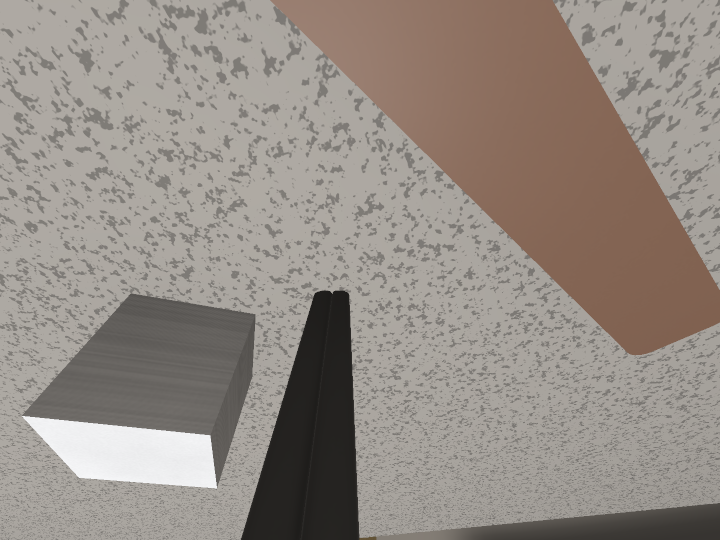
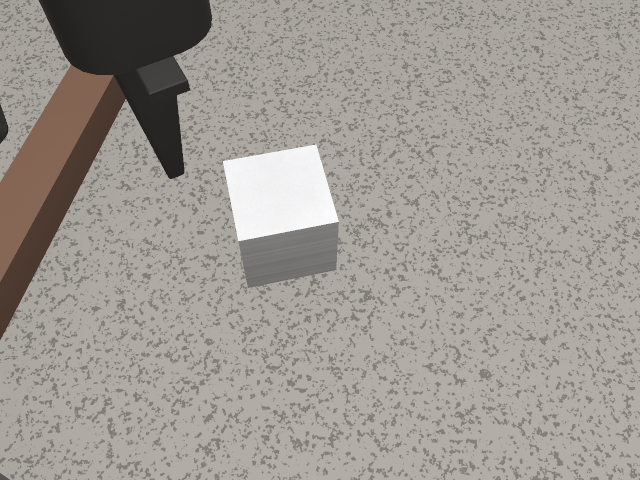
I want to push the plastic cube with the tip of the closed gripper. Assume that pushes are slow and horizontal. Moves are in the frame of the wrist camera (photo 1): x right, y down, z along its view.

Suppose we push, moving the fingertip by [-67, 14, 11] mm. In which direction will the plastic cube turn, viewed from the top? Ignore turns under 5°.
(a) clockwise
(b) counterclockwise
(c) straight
b

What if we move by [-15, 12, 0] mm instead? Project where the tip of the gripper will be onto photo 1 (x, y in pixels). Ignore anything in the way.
[286, 336]
